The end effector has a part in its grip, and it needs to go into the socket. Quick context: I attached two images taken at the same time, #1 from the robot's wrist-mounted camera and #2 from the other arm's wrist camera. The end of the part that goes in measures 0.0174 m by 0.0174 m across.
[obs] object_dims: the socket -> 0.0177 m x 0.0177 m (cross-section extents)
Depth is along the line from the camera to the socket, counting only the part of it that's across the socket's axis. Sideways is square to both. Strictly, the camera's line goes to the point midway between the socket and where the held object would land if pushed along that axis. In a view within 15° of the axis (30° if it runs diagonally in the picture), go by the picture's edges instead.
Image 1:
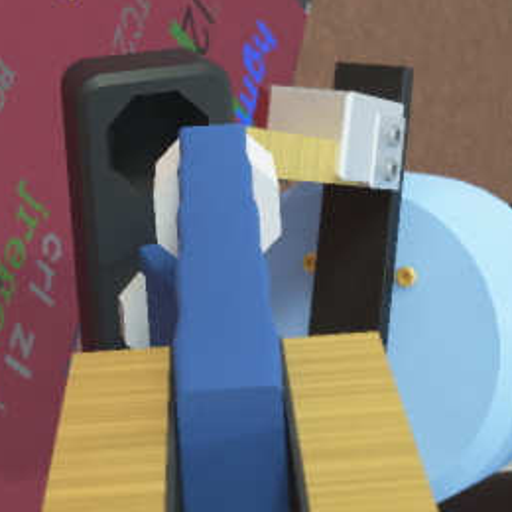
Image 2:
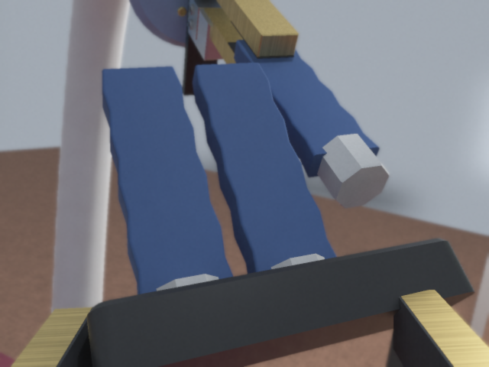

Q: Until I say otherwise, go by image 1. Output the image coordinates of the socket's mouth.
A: [159, 144]

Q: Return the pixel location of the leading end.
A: [215, 179]

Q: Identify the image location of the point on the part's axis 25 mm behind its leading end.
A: [219, 240]

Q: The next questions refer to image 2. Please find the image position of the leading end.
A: [362, 187]

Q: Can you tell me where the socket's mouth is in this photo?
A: [389, 261]

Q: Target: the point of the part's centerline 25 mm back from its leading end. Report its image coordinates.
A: [325, 137]

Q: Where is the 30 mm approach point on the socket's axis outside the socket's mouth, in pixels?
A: [350, 173]

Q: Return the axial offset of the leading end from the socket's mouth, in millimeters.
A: 22.8

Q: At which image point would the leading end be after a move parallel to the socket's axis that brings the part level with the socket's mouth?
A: [394, 256]

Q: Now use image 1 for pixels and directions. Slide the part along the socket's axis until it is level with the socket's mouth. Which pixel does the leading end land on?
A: [176, 142]

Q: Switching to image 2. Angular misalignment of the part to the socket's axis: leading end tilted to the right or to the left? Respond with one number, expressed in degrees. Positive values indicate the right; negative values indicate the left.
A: 10

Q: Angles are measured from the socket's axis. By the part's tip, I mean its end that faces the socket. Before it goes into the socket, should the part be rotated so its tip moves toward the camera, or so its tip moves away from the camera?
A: It should be rotated so its tip moves away from the camera.

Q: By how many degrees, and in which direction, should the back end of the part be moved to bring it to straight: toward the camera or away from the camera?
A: 12°, toward the camera

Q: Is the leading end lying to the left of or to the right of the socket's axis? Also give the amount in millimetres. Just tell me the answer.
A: 1.6 mm right

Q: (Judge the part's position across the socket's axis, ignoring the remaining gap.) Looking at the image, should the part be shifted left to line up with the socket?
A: Yes

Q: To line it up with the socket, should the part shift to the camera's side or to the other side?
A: the other side

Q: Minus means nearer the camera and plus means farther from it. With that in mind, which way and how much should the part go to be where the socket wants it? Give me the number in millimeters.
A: +2.6 mm

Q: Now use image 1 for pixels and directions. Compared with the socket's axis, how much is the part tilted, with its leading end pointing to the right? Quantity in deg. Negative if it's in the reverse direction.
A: 15
